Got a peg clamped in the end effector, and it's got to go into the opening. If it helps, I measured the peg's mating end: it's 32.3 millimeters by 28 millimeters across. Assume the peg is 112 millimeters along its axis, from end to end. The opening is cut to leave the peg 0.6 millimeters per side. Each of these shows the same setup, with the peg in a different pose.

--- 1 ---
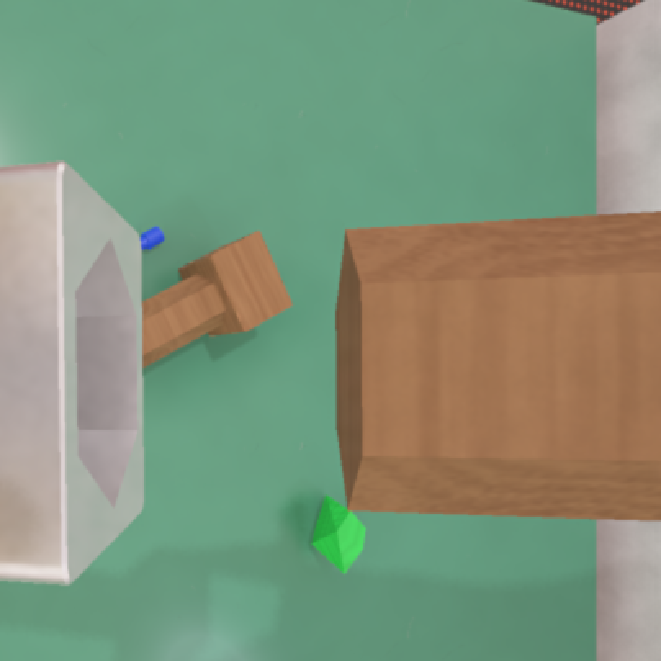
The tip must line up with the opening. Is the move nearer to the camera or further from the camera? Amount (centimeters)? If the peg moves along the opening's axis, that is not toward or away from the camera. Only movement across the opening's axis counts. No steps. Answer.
0.00 cm
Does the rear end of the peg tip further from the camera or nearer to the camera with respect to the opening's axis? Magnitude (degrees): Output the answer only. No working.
0.0 deg
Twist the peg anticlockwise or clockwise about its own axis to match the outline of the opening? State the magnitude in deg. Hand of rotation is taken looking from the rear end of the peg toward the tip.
0.0 deg
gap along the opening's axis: 2.78 cm

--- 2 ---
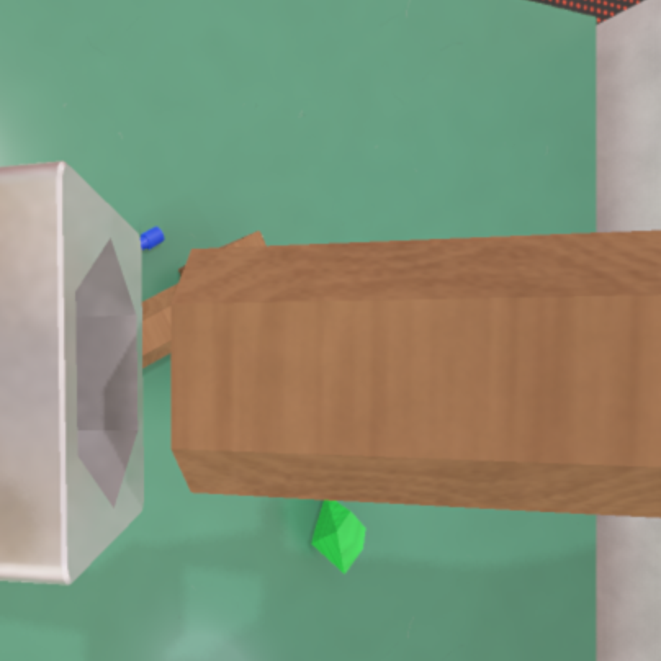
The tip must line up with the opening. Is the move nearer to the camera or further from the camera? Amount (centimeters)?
nearer, 0.76 cm
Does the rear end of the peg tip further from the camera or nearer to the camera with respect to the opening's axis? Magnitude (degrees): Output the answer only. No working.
nearer, 1.8 deg
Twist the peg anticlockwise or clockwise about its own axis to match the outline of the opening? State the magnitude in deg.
clockwise, 2.2 deg
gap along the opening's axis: 0.89 cm

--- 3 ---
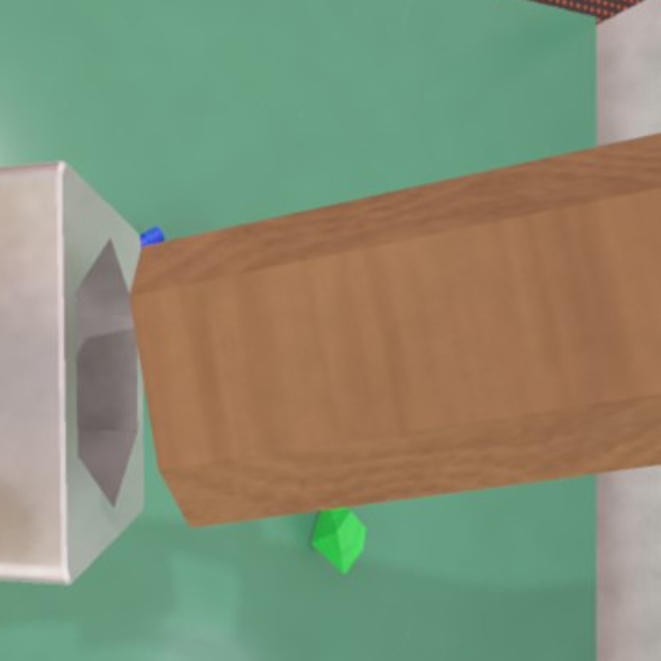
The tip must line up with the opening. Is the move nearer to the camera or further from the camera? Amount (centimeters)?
further, 0.57 cm
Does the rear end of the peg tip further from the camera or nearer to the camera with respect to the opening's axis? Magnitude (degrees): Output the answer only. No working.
further, 1.8 deg
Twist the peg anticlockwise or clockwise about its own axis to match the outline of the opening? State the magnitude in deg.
anticlockwise, 2.1 deg
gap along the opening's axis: 0.77 cm
